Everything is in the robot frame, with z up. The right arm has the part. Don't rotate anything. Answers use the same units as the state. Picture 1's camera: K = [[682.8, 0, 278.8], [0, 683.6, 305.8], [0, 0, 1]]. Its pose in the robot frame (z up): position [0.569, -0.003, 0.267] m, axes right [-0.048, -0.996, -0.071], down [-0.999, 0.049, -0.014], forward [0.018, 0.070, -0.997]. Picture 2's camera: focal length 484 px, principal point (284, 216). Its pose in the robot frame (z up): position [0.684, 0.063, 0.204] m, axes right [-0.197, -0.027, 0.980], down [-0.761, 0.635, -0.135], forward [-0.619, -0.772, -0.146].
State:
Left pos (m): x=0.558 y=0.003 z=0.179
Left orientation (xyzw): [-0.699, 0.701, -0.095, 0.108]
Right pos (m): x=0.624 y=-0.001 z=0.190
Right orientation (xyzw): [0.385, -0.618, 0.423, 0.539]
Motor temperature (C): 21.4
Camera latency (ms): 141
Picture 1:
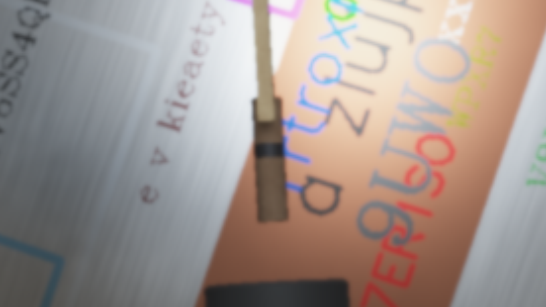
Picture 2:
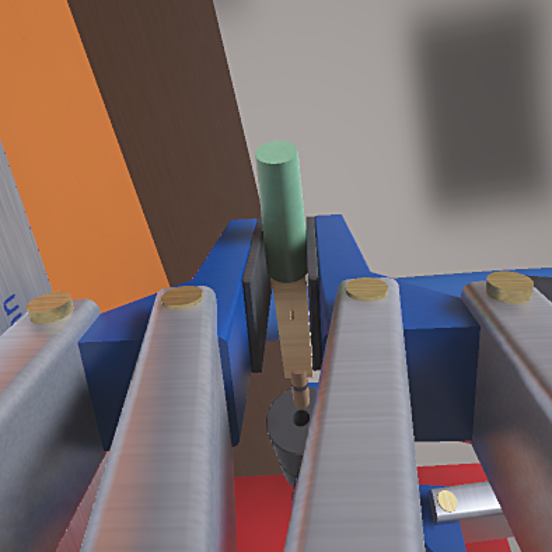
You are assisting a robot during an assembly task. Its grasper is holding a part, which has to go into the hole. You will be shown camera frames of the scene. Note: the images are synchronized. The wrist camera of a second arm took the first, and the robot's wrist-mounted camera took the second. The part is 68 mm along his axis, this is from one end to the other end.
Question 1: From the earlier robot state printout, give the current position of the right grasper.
x=0.624 y=-0.001 z=0.190
